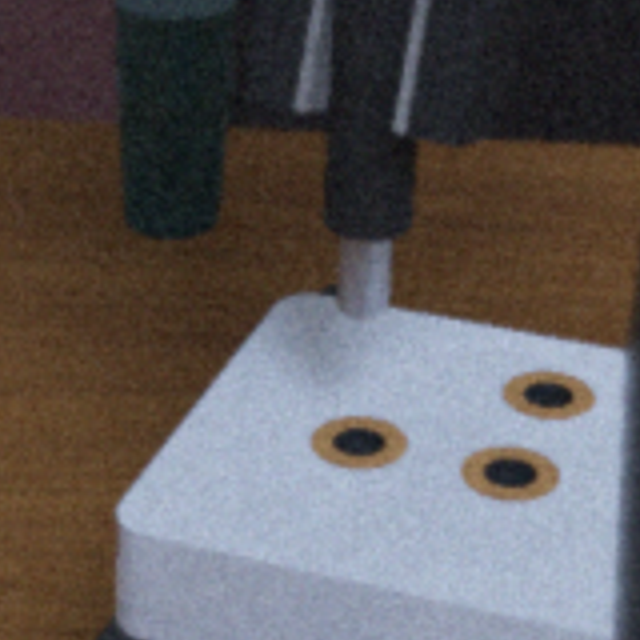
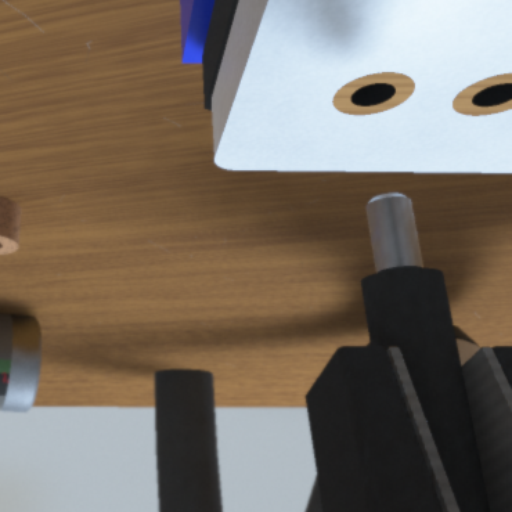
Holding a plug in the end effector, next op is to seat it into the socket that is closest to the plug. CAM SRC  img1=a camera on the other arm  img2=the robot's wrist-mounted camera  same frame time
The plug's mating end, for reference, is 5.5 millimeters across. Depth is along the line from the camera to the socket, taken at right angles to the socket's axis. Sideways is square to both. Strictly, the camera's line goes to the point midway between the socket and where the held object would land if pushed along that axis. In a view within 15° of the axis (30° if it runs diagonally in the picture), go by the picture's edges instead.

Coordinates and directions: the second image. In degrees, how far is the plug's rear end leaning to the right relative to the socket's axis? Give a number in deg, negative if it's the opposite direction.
+1

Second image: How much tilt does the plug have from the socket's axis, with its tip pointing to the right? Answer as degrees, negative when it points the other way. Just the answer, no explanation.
-1

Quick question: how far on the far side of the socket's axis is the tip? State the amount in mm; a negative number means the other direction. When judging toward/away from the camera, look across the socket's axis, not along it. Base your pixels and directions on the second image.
+0.6

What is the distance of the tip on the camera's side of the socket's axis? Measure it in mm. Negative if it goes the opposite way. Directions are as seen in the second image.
-0.6
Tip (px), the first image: (362,311)
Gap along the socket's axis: 16.0 mm
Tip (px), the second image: (387,198)
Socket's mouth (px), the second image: (372,94)
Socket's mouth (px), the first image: (359,442)
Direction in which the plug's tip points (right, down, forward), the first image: [-0.06, 0.95, 0.30]
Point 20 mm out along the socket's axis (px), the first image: (365,274)
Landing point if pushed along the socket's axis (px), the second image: (370,97)
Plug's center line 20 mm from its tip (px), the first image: (372,142)
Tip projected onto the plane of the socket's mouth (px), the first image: (356,445)

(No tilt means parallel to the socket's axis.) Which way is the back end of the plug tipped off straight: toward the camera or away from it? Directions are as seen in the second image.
The back end is tipped away from the camera.

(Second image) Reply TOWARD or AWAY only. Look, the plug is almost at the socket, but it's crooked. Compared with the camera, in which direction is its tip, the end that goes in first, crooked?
TOWARD
